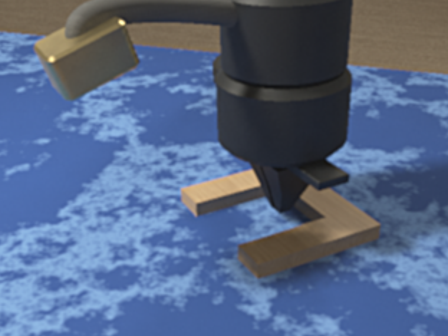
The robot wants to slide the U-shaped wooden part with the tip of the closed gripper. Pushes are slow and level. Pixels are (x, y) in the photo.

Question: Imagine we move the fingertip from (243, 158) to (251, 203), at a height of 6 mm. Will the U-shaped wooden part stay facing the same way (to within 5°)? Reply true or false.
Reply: false
